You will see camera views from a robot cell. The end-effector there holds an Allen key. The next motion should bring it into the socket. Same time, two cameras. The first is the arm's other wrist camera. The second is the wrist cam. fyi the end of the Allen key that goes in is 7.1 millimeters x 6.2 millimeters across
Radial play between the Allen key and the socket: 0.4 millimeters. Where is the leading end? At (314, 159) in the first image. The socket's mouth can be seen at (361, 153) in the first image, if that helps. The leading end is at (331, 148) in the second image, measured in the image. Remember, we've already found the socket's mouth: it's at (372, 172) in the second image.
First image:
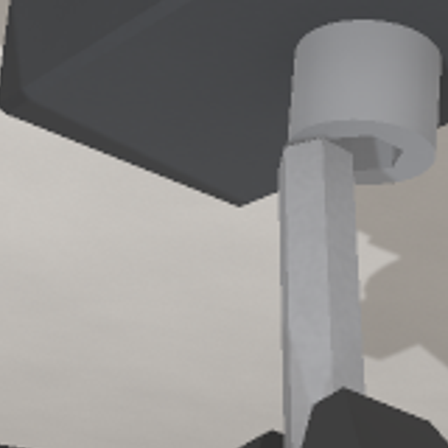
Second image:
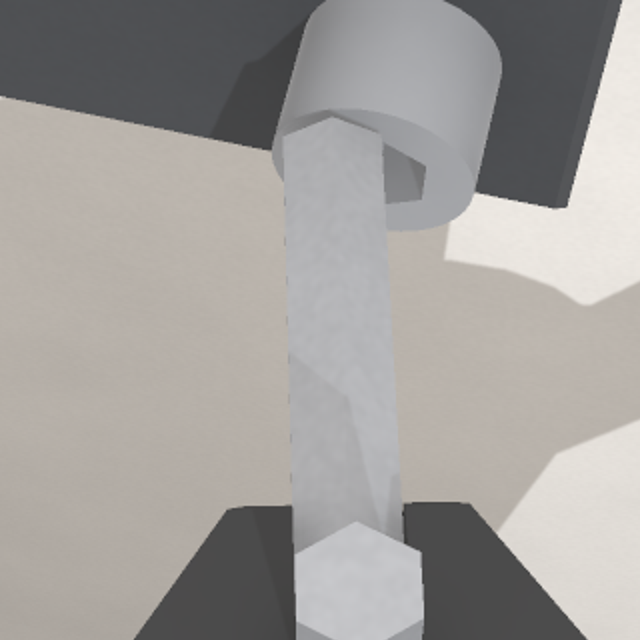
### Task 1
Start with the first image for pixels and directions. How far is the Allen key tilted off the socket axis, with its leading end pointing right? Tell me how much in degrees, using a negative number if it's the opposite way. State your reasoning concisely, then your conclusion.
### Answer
Leading end at (314, 159)
20 mm back along its center line: (321, 348)
If it were straight, that would be at (298, 370)
The difference has a component of 22.6 px right
At about 11.67 px/mm, that's 22.6 / 11.67 = 1.9 mm
Its tail end leans asin(1.9 / 20) = 5° that way, so its leading end points left
Final answer: -5
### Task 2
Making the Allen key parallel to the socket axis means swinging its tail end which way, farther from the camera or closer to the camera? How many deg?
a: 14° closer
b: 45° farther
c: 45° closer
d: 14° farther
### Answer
d
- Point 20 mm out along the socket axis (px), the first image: (346, 364)
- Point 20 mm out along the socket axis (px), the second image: (303, 442)
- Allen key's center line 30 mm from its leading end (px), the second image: (348, 570)
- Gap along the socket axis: 0.9 mm
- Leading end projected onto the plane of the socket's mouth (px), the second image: (334, 136)
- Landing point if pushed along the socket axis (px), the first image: (315, 149)
